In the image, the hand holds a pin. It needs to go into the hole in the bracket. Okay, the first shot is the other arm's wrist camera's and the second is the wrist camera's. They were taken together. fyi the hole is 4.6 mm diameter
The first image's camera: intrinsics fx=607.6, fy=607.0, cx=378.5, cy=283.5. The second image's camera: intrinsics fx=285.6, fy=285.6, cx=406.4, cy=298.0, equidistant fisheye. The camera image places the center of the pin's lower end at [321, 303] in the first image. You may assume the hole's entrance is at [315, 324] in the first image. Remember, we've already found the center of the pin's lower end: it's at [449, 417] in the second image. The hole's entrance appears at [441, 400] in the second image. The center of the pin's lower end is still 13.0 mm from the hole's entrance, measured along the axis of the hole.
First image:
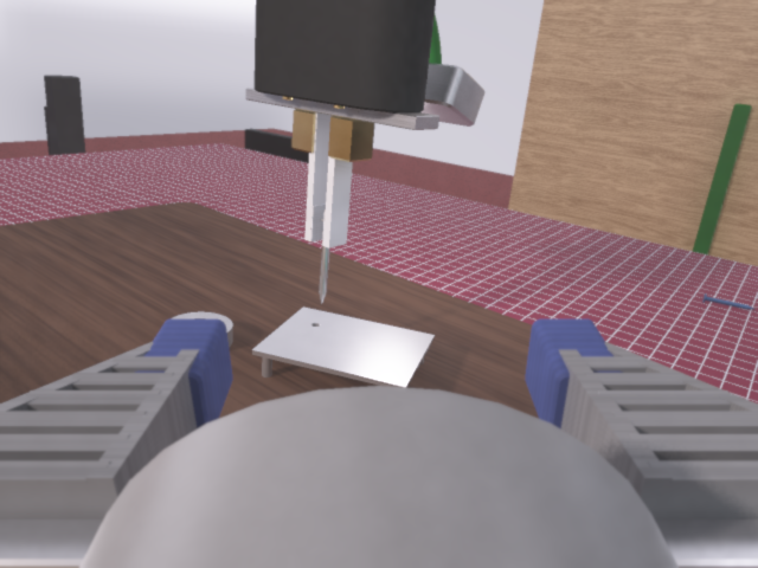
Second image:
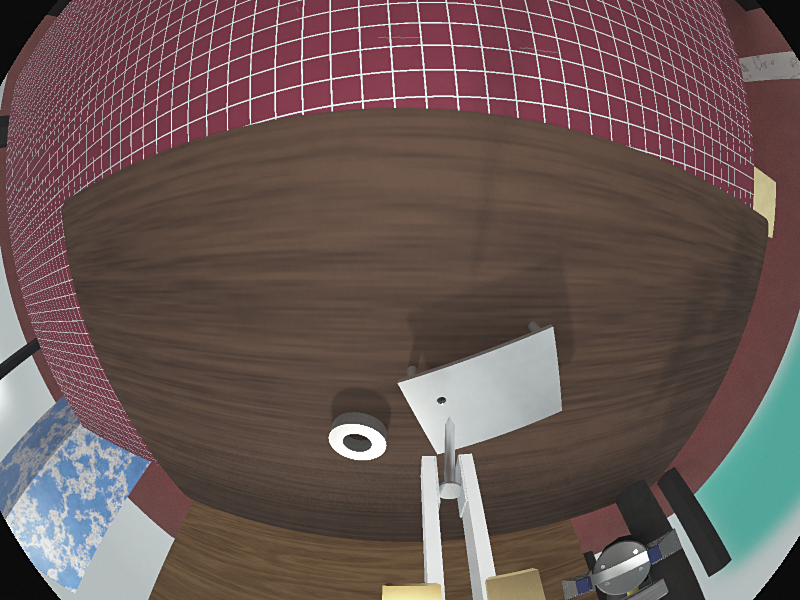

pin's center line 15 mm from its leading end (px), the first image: [324, 275]
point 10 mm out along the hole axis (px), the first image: [316, 307]
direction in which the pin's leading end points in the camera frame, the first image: [-0.09, 0.98, 0.16]
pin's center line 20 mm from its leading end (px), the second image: [449, 445]
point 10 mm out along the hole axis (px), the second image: [443, 414]
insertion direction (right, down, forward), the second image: [0.00, -0.37, 0.93]
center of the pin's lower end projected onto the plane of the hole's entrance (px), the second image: [446, 398]
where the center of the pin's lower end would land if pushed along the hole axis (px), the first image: [320, 325]
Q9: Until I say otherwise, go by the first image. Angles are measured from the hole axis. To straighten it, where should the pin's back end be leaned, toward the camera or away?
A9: It should be leaned toward the camera.
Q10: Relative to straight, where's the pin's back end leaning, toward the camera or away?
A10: It's leaning away from the camera.
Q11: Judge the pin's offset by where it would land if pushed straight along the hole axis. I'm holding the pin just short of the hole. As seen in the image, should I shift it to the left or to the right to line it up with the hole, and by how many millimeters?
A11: To the left, 3 mm
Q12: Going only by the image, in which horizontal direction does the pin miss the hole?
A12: Rightward
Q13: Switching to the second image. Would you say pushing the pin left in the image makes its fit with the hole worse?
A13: No
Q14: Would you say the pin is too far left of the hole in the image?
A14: No
